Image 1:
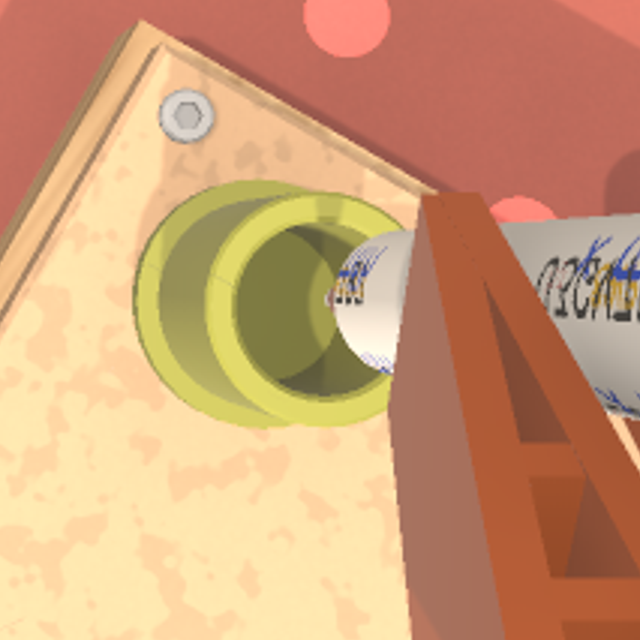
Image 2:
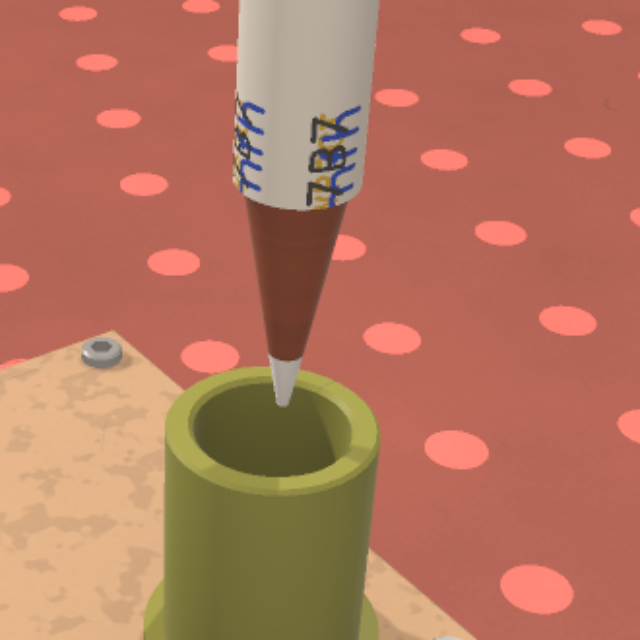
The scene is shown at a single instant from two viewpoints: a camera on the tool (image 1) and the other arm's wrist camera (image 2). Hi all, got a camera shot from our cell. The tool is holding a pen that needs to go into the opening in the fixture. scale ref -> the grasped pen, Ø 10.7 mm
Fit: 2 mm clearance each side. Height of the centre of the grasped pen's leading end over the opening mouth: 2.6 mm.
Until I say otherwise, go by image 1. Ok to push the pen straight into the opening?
Yes. It's lined up and straight, so guide it straight in.
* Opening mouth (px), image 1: [323, 308]
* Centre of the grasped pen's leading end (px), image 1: [330, 299]
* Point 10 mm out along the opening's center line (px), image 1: [353, 311]
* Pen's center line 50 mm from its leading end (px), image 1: [534, 310]
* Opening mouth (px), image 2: [272, 424]
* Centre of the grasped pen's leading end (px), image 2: [282, 403]
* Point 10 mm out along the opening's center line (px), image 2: [277, 333]
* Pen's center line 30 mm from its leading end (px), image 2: [302, 97]
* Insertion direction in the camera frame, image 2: [0.00, 0.82, 0.57]
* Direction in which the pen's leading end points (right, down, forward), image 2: [0.00, 0.82, 0.57]
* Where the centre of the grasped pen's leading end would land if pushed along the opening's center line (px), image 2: [281, 426]
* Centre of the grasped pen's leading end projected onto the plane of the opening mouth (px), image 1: [322, 298]
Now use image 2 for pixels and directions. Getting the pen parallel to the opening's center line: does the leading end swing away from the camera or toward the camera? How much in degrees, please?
0°
